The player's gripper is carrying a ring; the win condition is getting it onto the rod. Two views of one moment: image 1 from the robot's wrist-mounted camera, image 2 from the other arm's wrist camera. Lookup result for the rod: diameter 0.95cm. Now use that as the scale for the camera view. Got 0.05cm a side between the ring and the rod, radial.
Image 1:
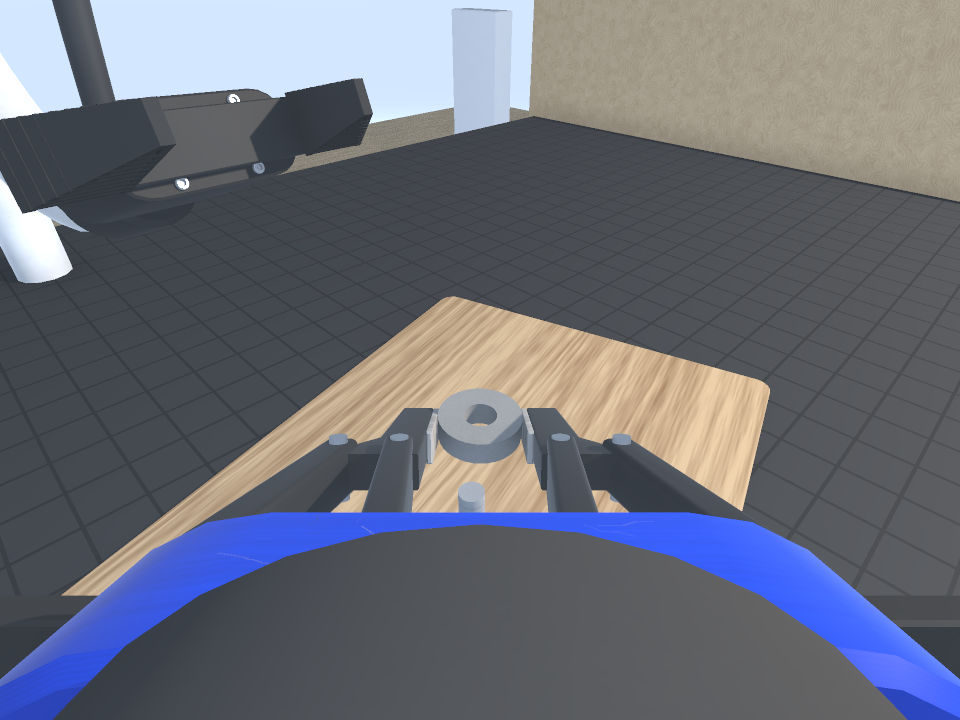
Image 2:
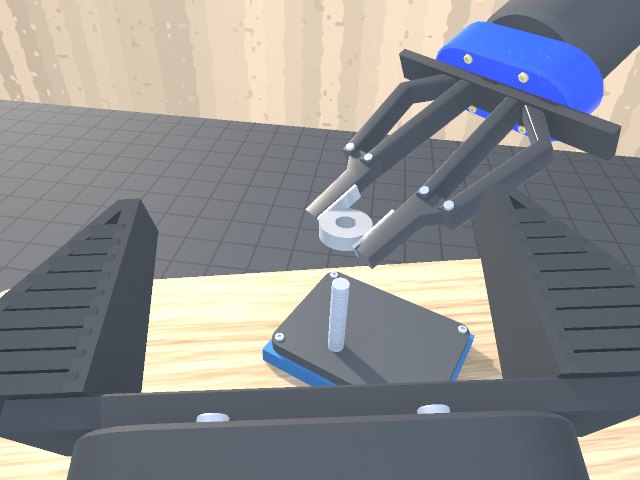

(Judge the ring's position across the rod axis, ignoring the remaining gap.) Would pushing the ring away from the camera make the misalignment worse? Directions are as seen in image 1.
No

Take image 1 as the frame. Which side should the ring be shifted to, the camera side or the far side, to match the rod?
The far side, 2.7 mm.

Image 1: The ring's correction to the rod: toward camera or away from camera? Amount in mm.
Away from camera, 2.7 mm.

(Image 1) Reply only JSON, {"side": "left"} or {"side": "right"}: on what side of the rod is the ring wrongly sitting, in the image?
{"side": "right"}

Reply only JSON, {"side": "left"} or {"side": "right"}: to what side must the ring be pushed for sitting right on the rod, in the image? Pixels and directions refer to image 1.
{"side": "left"}
